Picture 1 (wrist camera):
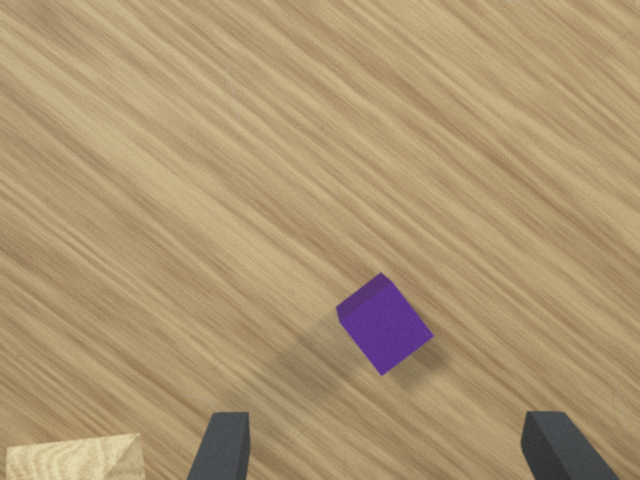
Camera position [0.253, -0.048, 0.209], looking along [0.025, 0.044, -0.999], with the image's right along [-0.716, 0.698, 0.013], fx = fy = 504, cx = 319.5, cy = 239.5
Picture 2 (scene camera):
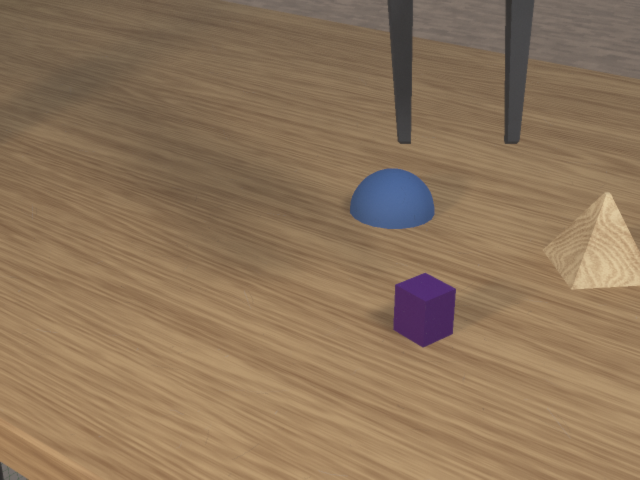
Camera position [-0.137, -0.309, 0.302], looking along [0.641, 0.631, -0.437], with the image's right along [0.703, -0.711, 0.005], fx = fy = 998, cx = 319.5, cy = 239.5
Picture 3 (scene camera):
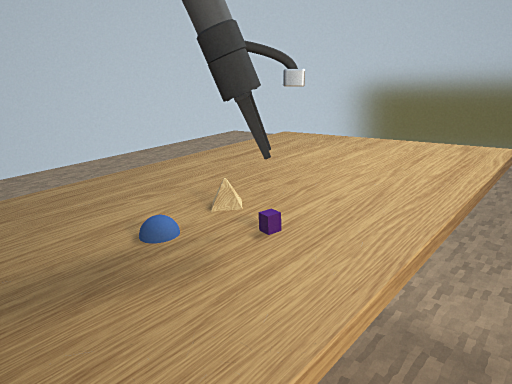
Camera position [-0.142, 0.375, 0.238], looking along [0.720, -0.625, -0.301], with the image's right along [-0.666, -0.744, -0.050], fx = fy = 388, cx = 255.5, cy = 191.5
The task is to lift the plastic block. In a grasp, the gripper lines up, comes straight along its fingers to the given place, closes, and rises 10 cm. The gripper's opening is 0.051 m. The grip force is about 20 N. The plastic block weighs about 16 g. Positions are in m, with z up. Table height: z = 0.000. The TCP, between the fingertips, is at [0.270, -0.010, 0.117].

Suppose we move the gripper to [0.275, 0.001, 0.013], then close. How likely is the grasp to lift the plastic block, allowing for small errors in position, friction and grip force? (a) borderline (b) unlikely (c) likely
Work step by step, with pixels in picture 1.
Open fingertips: [293, 345] and [423, 345]
Their height above the table: 0.013 m
Way in: clear.
The fingers overlap it by 0.018 m from their tips.
They only catch its edge, so the first finger pushes it aside.
Answer: b

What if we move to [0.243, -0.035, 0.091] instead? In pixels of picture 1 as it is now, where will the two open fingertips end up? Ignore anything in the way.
[274, 226] and [491, 227]

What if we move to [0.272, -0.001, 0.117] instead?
[277, 465] and [550, 464]

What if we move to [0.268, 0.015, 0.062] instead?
[338, 403] and [509, 402]

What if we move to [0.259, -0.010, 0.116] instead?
[296, 382] and [566, 382]
